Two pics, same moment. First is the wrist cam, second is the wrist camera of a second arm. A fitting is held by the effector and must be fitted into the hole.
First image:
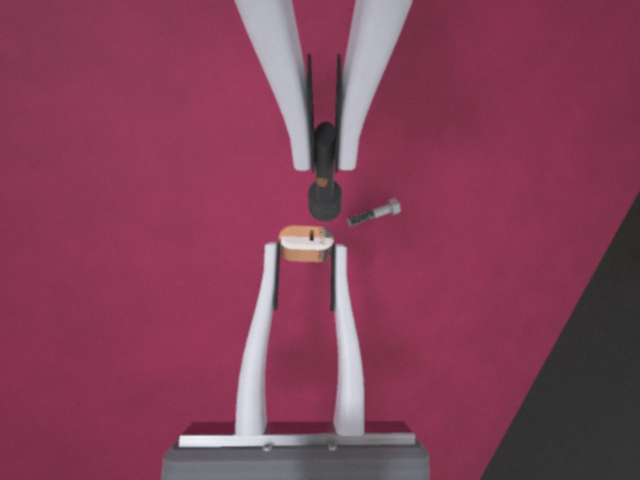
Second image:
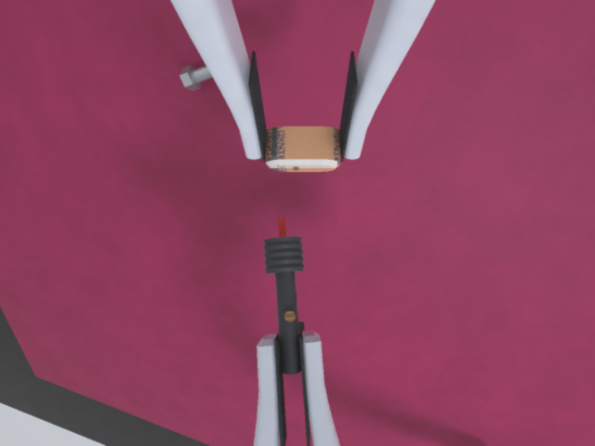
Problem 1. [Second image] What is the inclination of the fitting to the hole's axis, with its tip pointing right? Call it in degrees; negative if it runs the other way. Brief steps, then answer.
Tip at (281, 219)
50 mm back along its center line: (289, 340)
If it were straight, that would be at (281, 336)
The difference has a component of 8.7 px right
At about 2.41 px/mm, that's 8.7 / 2.41 = 3.6 mm
Its tail end leans asin(3.6 / 50) = 4° that way, so its tip points left
Answer: -4
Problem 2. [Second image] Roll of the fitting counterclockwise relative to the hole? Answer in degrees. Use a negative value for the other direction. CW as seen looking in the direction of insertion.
-10
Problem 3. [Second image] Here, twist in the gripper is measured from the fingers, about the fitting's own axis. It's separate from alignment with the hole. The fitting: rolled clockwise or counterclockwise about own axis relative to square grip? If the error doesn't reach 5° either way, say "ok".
clockwise
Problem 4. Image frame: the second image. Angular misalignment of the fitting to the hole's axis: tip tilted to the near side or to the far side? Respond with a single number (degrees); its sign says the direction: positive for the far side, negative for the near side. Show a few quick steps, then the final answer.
If it were straight, the fitting would be seen about 87° from end-on
It's seen about 79° from end-on
Its tail end leans 87 - 79 = 8° to the near side, so its tip points to the far side
Answer: 8
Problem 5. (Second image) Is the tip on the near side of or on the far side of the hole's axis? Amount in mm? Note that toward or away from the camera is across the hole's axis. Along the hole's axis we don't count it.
near side, 2.4 mm
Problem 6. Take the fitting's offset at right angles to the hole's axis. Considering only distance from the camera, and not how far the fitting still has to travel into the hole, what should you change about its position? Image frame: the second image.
Move it farther from the camera
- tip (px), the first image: (325, 215)
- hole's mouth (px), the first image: (311, 235)
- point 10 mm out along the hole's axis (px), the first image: (312, 225)
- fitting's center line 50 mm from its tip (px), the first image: (324, 153)
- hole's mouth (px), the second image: (296, 168)
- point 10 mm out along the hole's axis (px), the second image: (296, 190)
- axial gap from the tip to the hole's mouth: 22.9 mm
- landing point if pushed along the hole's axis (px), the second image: (281, 167)
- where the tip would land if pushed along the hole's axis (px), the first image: (322, 239)
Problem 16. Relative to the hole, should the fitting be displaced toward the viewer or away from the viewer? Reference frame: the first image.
Away from the viewer
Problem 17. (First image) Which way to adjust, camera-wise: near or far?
Far.
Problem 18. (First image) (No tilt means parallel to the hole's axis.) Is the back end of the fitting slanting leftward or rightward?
It slants leftward.
